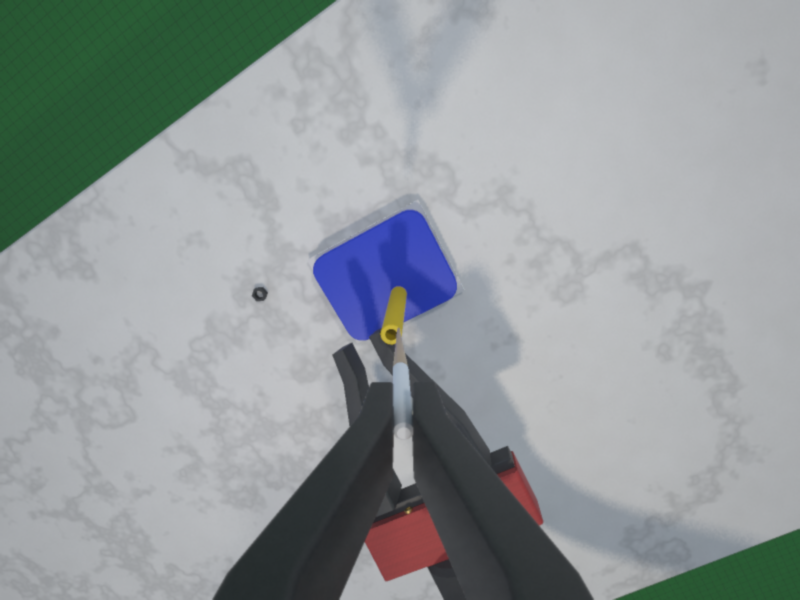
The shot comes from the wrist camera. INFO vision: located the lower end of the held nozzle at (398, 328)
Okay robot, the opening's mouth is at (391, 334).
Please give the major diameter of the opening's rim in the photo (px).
12 px
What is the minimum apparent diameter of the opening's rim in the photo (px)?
11 px
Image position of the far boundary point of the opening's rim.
(390, 340)
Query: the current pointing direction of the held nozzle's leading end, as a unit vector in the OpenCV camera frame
[-0.03, -0.30, 0.95]
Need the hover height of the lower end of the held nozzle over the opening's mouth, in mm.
17.9 mm
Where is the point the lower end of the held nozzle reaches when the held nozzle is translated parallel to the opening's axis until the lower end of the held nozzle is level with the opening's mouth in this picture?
(400, 316)
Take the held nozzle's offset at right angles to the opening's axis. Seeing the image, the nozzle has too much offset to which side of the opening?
The right
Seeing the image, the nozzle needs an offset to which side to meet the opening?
The left
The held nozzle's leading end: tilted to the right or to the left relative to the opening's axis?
Left
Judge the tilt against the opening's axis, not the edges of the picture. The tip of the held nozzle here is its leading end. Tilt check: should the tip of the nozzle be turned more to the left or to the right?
right
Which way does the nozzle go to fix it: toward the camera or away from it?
Away from the camera, 10.7 mm.
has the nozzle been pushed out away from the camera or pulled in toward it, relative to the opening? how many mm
pulled in toward the camera, 10.7 mm
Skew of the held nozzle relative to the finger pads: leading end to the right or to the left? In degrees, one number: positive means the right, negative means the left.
-1.6
